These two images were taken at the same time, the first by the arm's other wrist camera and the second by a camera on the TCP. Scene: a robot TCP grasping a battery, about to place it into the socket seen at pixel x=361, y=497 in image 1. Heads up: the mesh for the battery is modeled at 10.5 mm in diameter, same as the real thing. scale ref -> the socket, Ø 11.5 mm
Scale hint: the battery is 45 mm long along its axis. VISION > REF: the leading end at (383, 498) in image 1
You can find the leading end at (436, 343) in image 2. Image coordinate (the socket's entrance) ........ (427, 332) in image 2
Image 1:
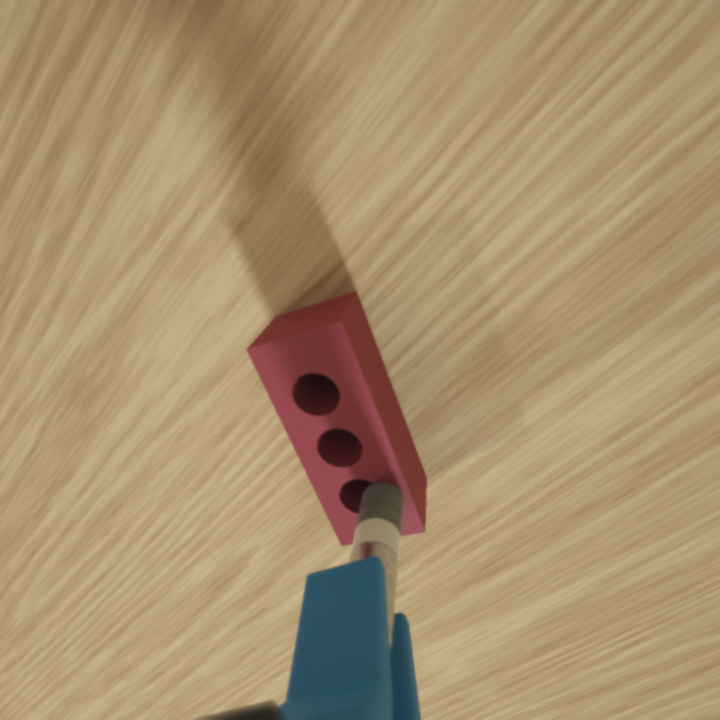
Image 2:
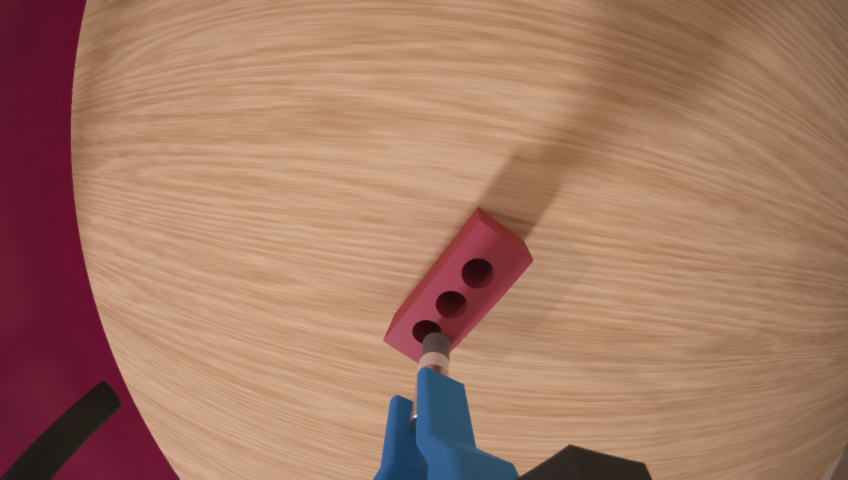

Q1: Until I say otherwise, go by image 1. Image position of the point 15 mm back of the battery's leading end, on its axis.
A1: (376, 541)
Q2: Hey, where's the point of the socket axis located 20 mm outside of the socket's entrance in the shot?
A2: (348, 558)
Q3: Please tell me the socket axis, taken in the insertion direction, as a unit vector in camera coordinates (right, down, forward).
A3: [0.15, -0.41, 0.90]
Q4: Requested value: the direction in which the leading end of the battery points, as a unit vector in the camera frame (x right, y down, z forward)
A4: [0.14, -0.37, 0.92]
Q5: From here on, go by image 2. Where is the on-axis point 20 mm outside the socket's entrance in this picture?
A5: (419, 364)
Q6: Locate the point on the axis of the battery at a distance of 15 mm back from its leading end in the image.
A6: (434, 366)
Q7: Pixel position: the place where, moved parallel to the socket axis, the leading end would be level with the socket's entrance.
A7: (436, 342)
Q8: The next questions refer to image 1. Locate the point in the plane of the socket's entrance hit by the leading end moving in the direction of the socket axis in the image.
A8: (383, 497)
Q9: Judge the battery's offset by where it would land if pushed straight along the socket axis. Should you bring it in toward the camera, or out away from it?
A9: Out away from it
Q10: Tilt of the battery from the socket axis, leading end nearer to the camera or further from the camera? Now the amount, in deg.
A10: further, 3 deg
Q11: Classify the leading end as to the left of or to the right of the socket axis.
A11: right
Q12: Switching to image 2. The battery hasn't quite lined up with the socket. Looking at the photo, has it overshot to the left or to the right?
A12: It has overshot to the right.
